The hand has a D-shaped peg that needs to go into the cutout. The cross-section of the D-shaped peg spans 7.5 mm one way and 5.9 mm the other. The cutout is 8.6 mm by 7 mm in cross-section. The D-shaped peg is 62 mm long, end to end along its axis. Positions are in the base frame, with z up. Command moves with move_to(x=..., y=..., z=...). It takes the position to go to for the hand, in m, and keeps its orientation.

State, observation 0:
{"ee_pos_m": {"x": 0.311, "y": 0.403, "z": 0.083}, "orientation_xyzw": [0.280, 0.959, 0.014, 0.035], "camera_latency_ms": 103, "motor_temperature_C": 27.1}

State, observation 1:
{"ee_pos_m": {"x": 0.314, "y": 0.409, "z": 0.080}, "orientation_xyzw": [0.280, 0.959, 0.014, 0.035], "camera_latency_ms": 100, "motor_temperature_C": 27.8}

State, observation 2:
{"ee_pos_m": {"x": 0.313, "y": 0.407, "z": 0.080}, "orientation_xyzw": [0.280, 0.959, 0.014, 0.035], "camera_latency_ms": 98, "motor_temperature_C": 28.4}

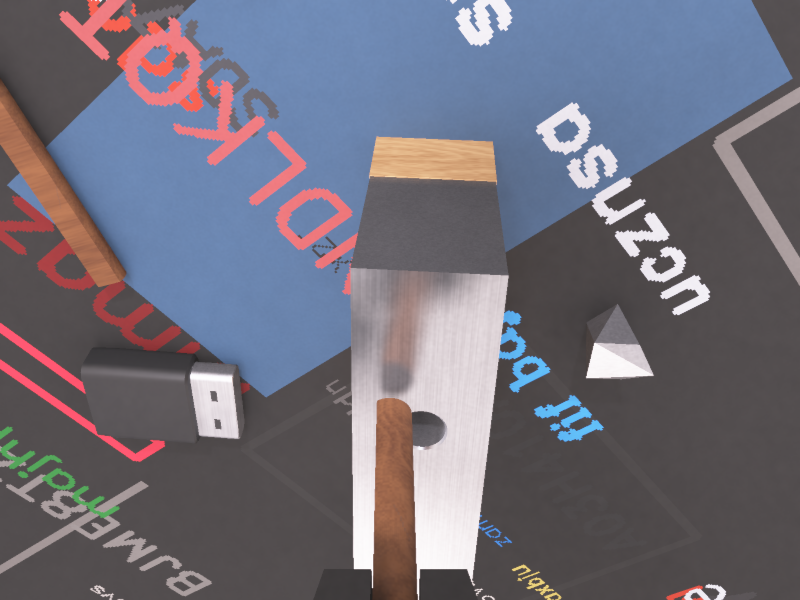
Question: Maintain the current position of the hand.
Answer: move_to(x=0.313, y=0.407, z=0.080)
